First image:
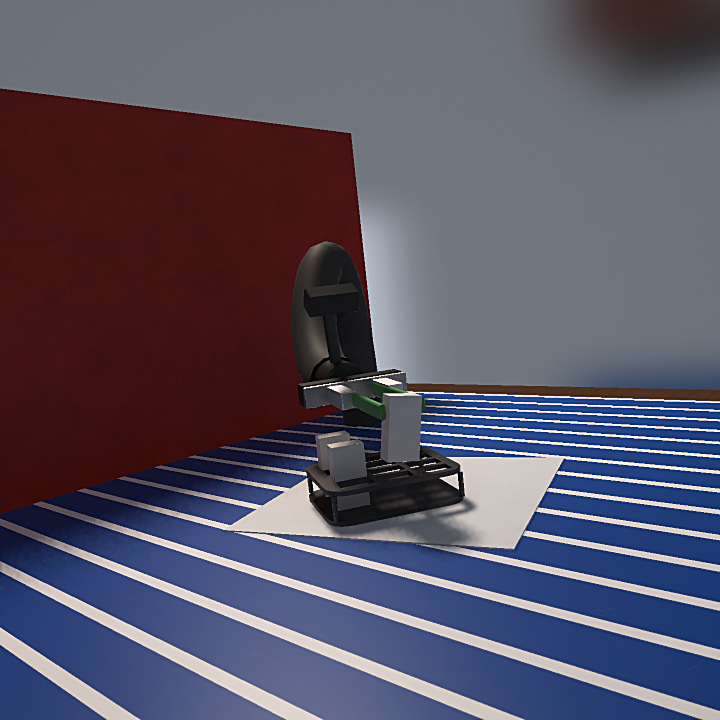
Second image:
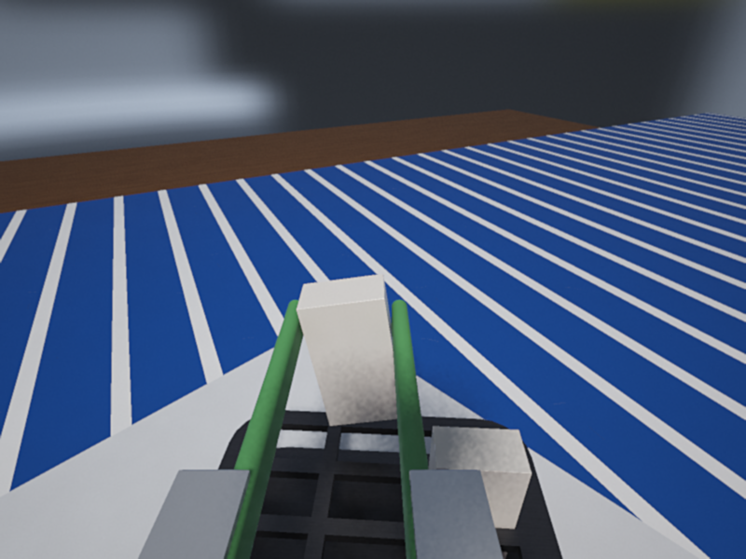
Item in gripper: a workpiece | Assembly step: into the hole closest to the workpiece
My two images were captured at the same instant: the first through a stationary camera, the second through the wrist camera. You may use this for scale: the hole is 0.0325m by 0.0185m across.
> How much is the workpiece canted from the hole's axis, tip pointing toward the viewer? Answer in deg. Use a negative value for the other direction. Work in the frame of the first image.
2
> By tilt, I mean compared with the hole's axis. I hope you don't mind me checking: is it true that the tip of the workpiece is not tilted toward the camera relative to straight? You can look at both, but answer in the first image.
No
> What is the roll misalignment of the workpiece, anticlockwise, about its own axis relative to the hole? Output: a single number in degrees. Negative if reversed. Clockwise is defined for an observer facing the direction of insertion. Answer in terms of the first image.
3
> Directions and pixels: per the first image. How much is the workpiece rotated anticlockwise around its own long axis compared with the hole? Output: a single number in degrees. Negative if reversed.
3
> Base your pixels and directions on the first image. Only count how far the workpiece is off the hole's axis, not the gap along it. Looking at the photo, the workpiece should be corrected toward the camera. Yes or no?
No
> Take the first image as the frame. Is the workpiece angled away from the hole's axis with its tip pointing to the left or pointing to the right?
Left
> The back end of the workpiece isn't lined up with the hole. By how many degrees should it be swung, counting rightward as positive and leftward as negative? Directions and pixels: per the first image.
-8°
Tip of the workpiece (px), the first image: [399, 459]
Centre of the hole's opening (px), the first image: [395, 475]
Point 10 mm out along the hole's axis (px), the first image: [394, 465]
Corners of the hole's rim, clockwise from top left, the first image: [375, 476], [407, 470], [414, 474], [382, 481]
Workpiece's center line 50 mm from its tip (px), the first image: [401, 406]
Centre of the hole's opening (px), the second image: [374, 444]
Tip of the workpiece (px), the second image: [366, 406]
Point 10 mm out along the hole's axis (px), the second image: [374, 429]
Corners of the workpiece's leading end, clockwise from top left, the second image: [333, 395], [401, 388], [403, 418], [330, 426]
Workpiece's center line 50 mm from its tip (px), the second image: [346, 315]
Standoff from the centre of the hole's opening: 16.5 mm
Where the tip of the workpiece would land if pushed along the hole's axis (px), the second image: [367, 431]
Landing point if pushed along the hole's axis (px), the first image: [401, 476]
